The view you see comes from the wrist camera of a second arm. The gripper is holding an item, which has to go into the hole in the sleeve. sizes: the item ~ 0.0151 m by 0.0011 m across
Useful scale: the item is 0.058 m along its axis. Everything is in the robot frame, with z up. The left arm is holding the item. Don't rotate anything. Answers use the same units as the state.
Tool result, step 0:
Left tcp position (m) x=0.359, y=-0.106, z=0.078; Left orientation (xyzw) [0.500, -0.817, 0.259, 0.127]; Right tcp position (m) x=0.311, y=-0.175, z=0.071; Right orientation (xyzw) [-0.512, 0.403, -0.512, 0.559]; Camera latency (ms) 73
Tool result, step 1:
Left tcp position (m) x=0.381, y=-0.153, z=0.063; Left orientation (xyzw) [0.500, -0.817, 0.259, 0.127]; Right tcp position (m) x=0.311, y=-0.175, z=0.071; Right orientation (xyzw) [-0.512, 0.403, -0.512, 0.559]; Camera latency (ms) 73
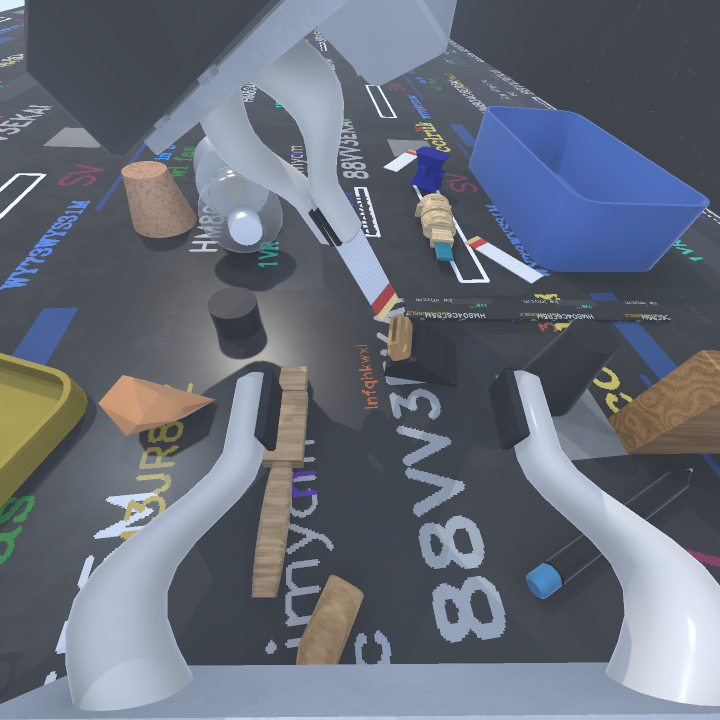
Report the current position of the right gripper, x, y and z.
x=0.311, y=-0.175, z=0.071
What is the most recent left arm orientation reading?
[0.500, -0.817, 0.259, 0.127]
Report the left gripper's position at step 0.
x=0.359, y=-0.106, z=0.078
